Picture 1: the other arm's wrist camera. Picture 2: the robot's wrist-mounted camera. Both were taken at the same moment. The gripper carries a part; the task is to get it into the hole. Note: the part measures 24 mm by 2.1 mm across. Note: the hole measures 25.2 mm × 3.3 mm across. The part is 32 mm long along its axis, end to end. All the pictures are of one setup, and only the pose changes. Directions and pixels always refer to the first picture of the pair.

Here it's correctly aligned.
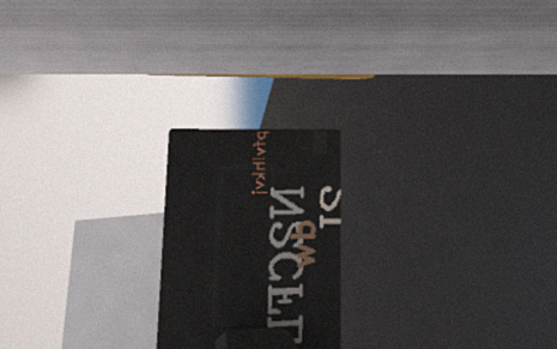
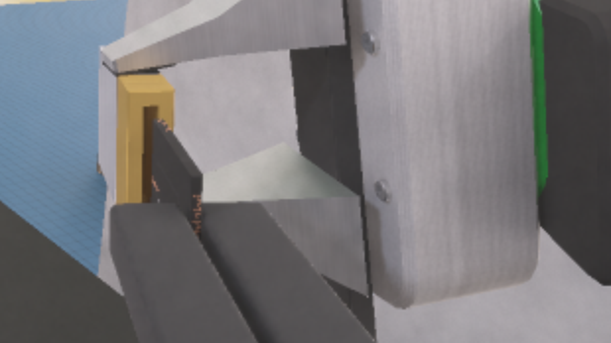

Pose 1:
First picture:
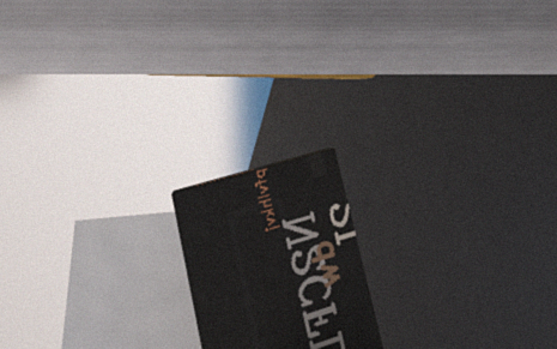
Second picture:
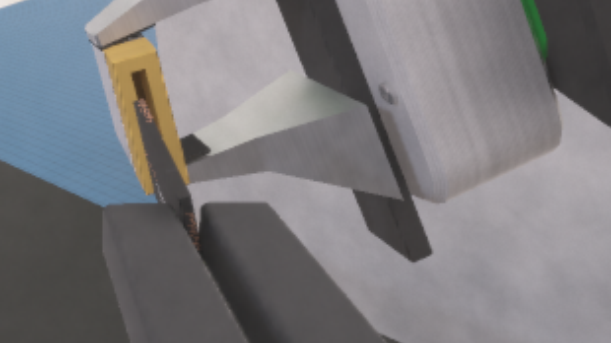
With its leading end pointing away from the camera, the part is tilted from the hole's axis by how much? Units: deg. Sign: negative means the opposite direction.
-0.9
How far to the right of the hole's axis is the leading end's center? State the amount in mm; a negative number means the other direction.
-0.1
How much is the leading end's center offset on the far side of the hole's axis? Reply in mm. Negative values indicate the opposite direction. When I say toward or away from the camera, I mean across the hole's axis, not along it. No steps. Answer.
3.2
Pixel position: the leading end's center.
(254, 168)

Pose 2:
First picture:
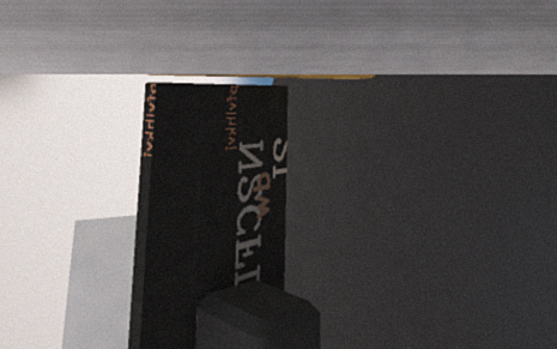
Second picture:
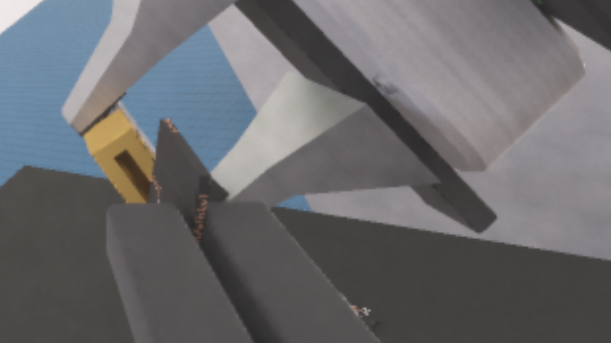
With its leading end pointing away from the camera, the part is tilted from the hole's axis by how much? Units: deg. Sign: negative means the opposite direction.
0.0
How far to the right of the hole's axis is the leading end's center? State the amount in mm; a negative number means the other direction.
-4.5
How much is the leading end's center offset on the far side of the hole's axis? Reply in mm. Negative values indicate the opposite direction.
-3.9
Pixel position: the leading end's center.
(224, 84)

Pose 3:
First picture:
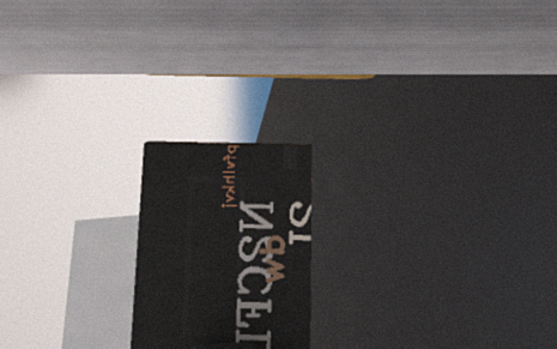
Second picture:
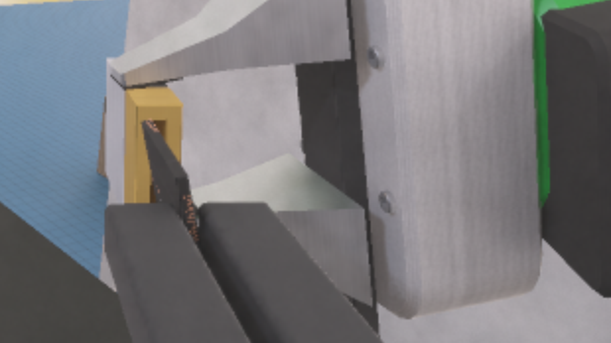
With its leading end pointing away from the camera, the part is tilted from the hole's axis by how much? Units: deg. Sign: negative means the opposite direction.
0.0
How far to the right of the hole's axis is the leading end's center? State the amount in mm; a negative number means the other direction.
-3.9
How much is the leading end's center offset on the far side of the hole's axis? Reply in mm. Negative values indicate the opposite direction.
2.1
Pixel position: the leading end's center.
(228, 142)

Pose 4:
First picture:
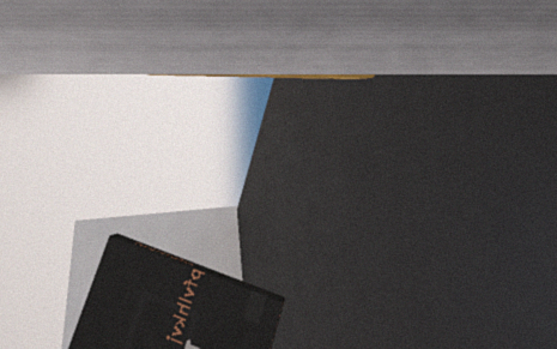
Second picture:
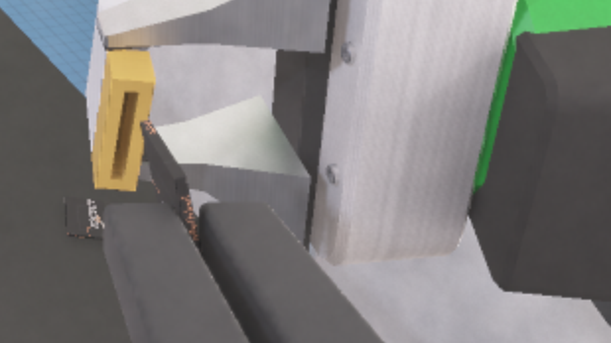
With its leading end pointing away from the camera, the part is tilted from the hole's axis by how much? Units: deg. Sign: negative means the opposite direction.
2.9
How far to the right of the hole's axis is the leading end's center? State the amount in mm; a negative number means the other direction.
-7.4
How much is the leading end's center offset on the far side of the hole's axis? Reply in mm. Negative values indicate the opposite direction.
-3.7
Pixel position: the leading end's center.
(195, 264)
